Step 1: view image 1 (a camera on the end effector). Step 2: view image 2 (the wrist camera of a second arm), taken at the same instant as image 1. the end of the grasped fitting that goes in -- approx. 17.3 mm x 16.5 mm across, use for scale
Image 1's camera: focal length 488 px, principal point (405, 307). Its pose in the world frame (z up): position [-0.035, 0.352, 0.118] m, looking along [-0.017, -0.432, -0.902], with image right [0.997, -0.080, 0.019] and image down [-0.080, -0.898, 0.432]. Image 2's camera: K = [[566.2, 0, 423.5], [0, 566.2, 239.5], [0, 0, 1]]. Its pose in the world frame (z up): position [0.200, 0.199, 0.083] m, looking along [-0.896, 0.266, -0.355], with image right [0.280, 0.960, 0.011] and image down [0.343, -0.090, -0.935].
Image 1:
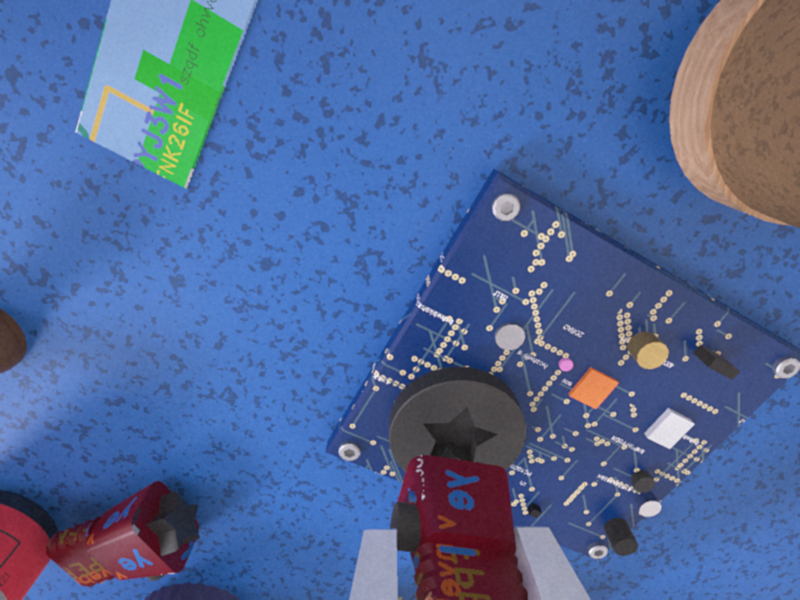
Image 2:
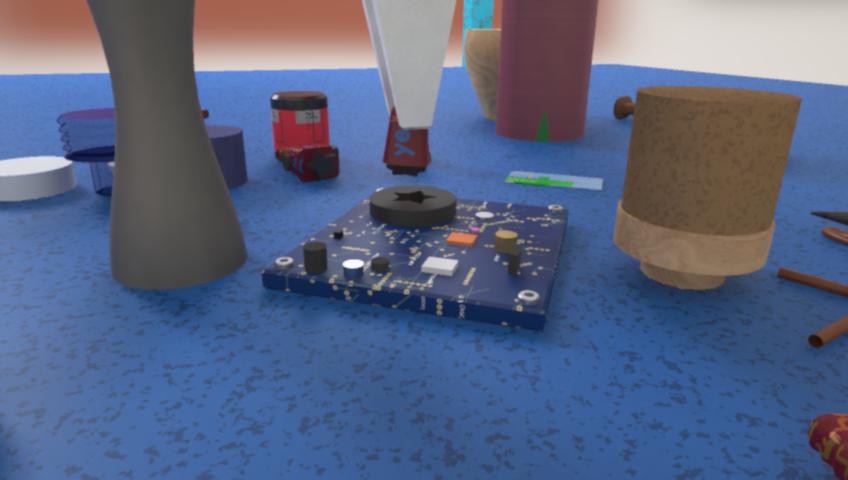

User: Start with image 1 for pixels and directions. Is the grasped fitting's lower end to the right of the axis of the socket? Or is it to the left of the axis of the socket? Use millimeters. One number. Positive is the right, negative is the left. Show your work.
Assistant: Tip at (448, 474), socket at (457, 438)
Gap along the axis ≈ 10.3 mm
Pushed straight in, it lands at (445, 446)
Its miss has a component of 13.8 px to the left
Scale that way ≈ 3.66 px/mm
Offset = 13.8 / 3.66 = 3.8 mm
=> -3.8
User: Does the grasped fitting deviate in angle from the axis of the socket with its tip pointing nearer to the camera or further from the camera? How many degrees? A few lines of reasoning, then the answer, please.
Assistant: If it were straight, the grasped fitting would be seen about 45° from end-on
It's seen about 42° from end-on
Its rear end leans 45 - 42 = 3° nearer to the camera, so its tip points further from the camera
=> further, 3°
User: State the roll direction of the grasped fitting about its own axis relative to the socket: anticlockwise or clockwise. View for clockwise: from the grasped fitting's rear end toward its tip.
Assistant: anticlockwise
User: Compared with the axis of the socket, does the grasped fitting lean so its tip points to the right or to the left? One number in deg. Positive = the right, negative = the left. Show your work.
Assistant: Tip at (448, 474)
30 mm back along its center line: (469, 579)
If it were straight, that would be at (463, 585)
The difference has a component of 6.6 px to the right
At about 5.02 px/mm, that's 6.6 / 5.02 = 1.3 mm
Its rear end leans asin(1.3 / 30) = 2° that way, so its tip points to the left
=> -2
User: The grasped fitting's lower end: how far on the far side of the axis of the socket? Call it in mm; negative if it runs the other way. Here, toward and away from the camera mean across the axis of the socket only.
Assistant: 2.1
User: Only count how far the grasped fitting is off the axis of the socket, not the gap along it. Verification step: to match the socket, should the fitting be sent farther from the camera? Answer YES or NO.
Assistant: NO
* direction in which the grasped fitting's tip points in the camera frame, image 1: [-0.05, -0.38, 0.92]
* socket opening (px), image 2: (413, 196)
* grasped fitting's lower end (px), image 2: (405, 171)
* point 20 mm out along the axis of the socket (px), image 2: (413, 150)
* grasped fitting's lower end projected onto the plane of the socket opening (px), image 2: (405, 194)
